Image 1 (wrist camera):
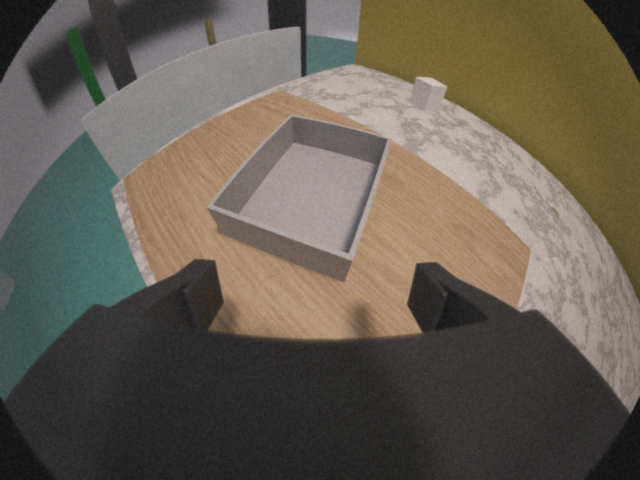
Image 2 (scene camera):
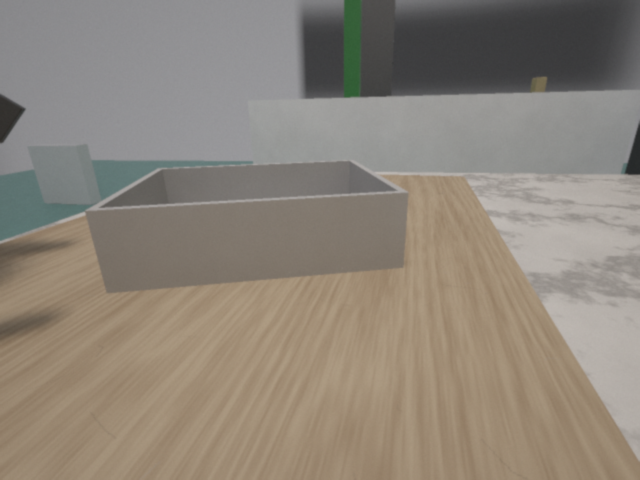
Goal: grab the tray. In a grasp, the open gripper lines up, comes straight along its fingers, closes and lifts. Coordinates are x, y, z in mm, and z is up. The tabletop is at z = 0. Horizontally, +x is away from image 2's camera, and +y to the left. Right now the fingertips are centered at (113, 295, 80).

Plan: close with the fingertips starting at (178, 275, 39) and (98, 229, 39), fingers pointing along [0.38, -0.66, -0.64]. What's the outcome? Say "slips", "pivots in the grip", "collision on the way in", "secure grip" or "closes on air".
slips
